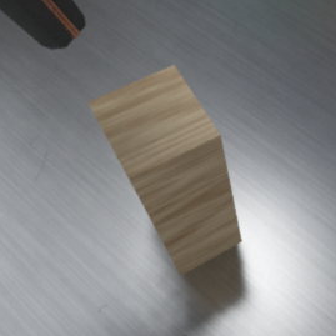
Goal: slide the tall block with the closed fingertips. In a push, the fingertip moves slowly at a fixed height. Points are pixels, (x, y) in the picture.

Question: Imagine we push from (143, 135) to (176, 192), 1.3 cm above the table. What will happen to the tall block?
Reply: It slides along with almost no turn.
